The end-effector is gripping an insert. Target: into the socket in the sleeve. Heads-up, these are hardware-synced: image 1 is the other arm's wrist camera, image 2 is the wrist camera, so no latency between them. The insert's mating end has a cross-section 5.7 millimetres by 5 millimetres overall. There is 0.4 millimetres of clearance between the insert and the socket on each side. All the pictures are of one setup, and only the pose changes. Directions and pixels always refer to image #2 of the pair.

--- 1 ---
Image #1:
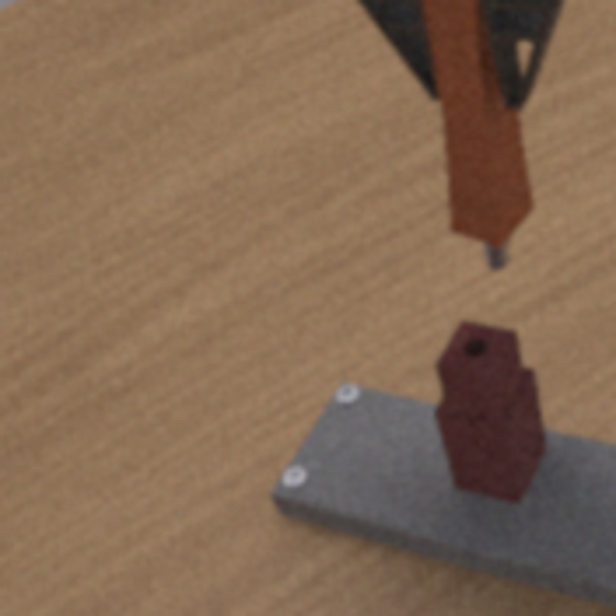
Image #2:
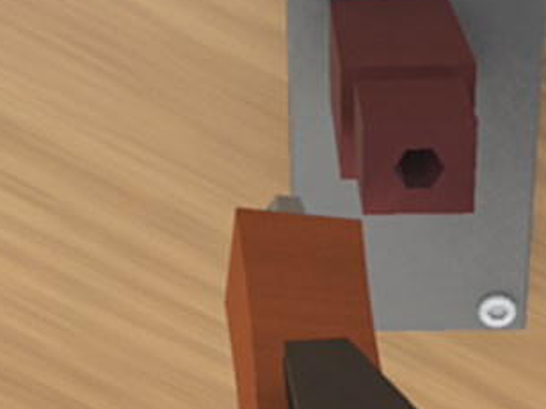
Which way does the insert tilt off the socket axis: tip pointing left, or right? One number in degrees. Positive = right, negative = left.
-2
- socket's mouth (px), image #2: (419, 168)
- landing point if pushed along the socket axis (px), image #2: (284, 177)
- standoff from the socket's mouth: 9.5 mm

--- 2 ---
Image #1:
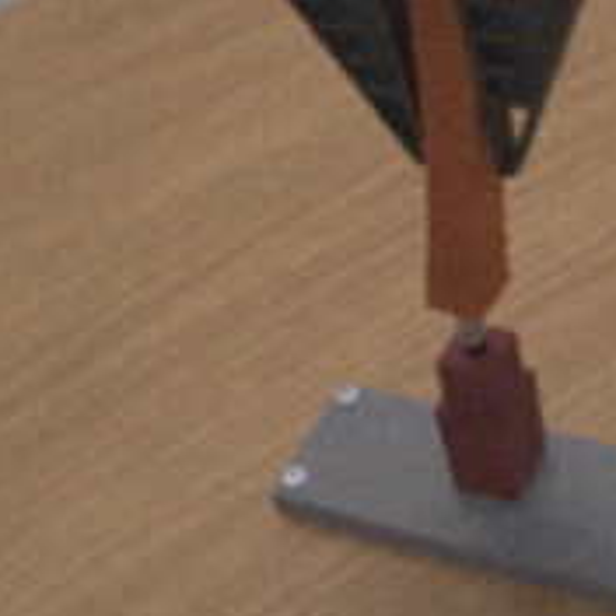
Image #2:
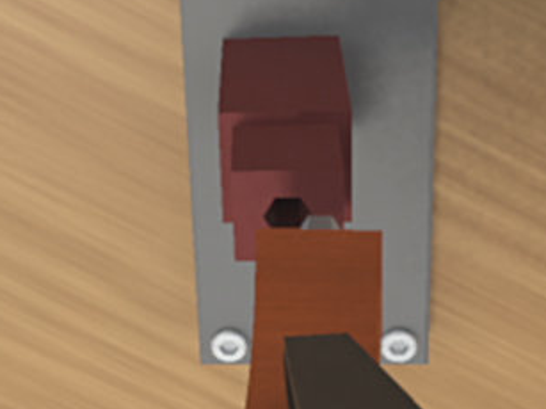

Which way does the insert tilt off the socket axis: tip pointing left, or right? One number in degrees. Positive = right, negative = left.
3
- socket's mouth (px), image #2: (288, 216)
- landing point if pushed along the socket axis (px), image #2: (318, 207)
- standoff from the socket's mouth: 6.6 mm

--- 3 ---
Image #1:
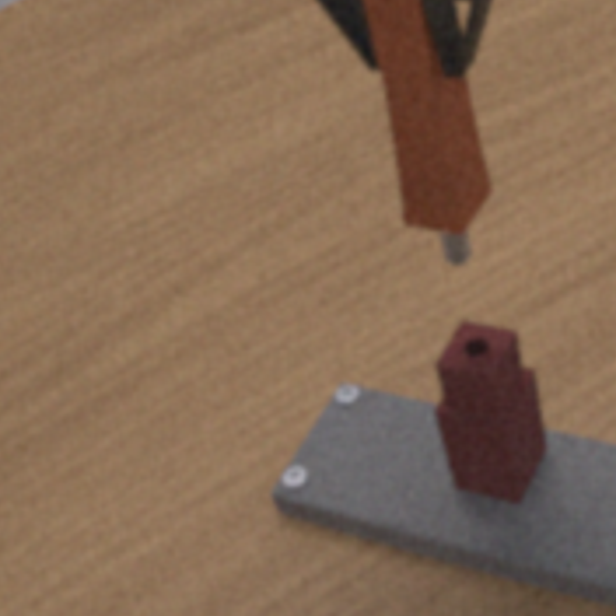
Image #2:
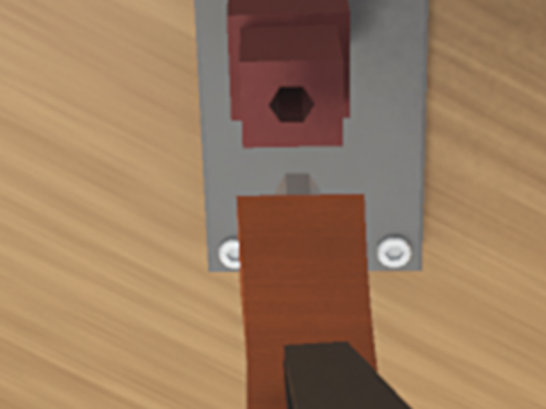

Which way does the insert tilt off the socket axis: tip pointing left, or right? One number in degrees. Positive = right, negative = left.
0
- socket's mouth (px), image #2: (291, 104)
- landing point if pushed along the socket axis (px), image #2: (291, 104)
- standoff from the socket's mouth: 25.5 mm

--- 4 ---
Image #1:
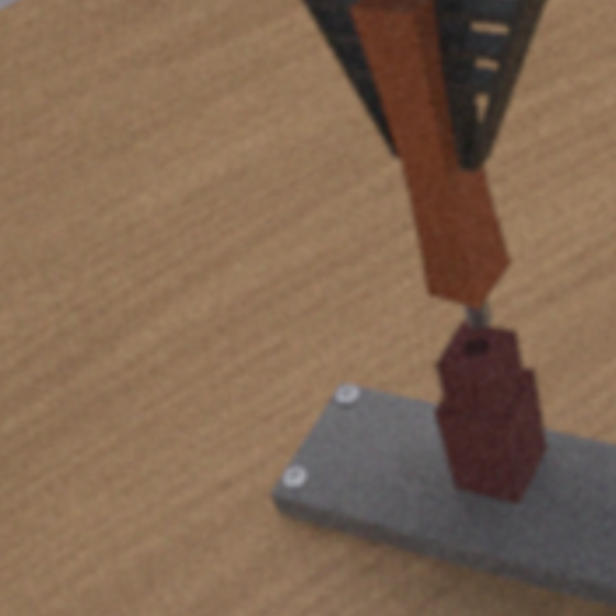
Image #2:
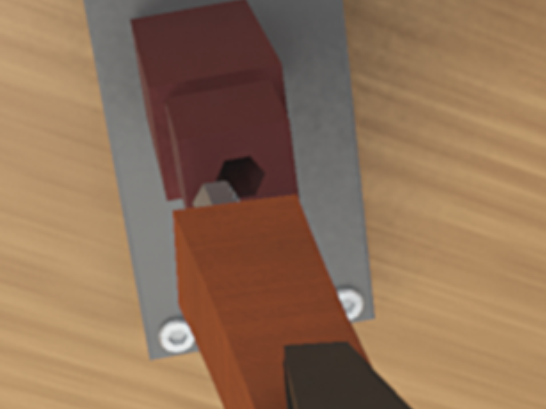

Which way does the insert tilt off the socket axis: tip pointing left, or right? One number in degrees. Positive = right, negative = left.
-3
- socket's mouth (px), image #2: (240, 178)
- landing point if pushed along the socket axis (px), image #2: (210, 184)
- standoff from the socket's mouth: 4.2 mm

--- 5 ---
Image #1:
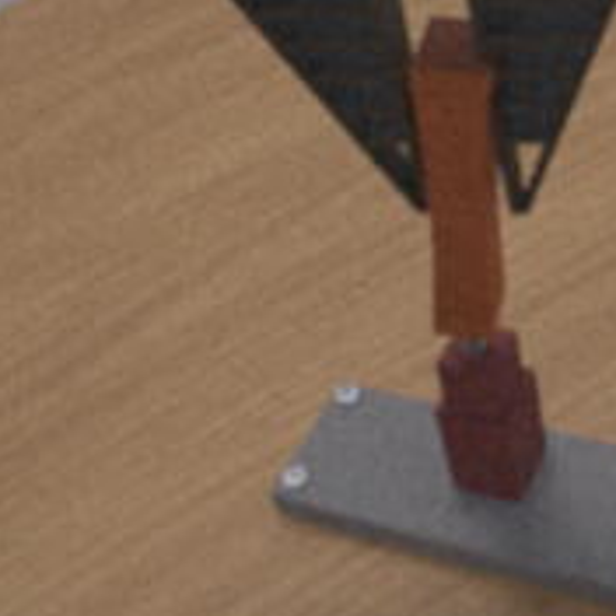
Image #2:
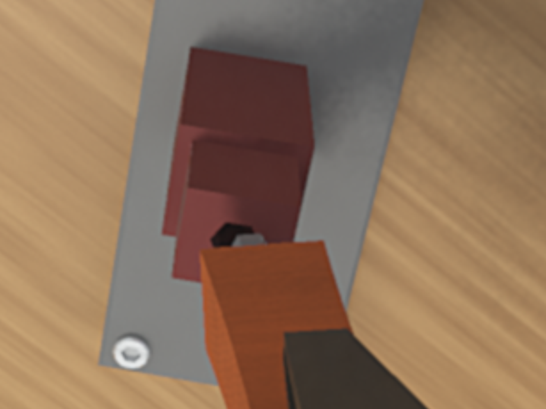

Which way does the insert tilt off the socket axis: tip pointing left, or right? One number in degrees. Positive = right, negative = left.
-7
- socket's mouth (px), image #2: (235, 243)
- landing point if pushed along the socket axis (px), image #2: (249, 244)
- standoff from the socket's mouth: 1.9 mm
